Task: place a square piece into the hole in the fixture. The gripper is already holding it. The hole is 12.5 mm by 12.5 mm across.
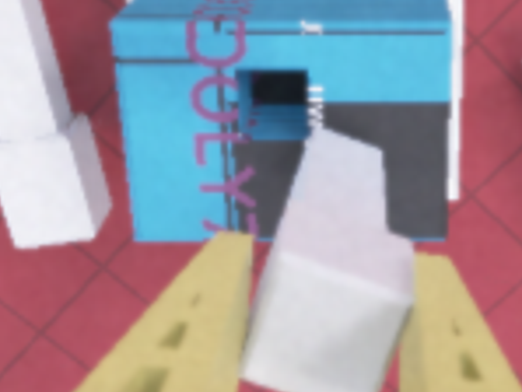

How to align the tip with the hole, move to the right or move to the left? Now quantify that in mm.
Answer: left, 12.7 mm
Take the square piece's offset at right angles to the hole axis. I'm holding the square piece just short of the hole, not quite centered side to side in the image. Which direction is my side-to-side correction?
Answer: Leftward.
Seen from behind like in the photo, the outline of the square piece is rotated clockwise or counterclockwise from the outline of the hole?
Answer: clockwise
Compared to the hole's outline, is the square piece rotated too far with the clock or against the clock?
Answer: with
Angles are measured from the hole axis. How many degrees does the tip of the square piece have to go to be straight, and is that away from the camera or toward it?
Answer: 3°, toward the camera
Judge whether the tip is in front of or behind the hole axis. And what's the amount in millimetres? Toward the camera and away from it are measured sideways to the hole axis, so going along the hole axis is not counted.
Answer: behind, 8.0 mm
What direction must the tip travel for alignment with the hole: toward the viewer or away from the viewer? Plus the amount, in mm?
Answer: toward, 8.0 mm
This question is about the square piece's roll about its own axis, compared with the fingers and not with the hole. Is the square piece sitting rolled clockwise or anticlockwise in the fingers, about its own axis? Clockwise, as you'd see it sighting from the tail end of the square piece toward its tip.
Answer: clockwise
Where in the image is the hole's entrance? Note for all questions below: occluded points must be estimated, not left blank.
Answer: [273, 105]
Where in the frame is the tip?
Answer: [336, 170]
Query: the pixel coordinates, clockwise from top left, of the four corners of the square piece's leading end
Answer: [314, 125], [381, 150], [357, 214], [291, 190]
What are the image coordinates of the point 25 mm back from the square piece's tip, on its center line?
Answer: [333, 215]
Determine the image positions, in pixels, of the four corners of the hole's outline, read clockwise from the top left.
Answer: [234, 68], [308, 68], [311, 140], [239, 140]
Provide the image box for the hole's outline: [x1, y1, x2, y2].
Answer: [234, 68, 311, 140]
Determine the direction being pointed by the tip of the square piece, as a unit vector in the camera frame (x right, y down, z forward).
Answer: [-0.02, -0.45, 0.89]
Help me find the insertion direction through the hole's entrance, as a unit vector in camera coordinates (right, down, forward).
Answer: [0.00, -0.50, 0.87]
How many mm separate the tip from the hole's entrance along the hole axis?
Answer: 3.2 mm
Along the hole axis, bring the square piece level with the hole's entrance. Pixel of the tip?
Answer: [336, 164]
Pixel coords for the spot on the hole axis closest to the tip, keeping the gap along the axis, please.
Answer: [272, 110]
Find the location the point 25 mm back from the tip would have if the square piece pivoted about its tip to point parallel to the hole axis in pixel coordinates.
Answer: [330, 224]
